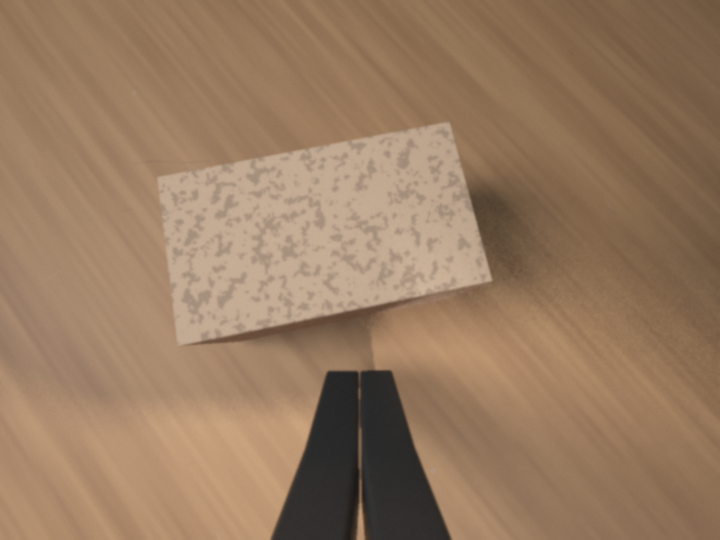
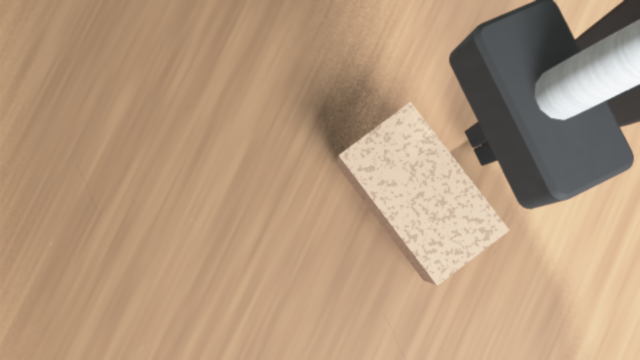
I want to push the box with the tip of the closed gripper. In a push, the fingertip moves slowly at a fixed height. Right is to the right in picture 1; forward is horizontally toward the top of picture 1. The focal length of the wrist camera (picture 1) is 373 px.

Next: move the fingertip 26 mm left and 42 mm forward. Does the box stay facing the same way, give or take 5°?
No.
